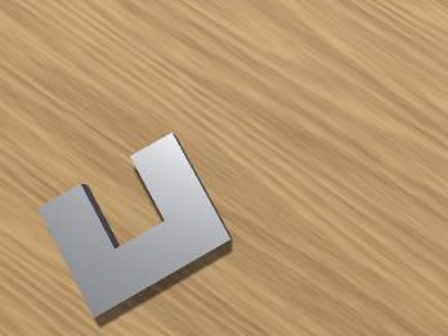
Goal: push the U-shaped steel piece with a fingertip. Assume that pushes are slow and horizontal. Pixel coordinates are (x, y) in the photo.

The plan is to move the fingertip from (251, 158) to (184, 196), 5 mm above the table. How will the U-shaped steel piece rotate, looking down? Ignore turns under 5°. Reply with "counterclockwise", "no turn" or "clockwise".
no turn
